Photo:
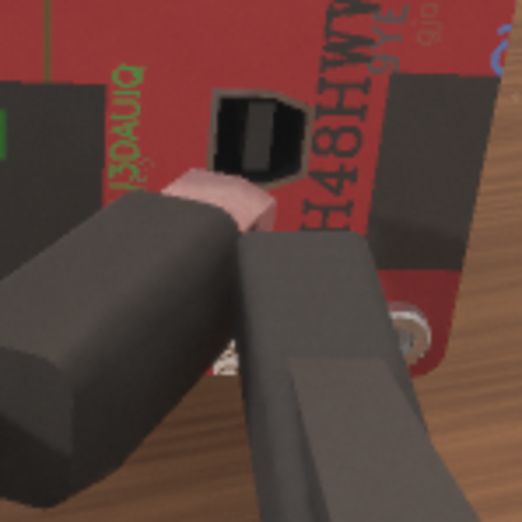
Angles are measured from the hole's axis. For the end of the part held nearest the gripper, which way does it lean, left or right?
left
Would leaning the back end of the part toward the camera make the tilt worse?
Yes
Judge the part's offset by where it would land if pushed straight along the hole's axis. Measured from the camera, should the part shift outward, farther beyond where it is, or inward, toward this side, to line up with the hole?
Inward
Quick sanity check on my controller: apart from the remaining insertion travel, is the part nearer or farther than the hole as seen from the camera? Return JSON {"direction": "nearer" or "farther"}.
{"direction": "farther"}
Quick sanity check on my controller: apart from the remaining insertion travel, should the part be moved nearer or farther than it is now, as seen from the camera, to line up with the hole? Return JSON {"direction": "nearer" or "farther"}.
{"direction": "nearer"}
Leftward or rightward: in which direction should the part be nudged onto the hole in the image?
Rightward
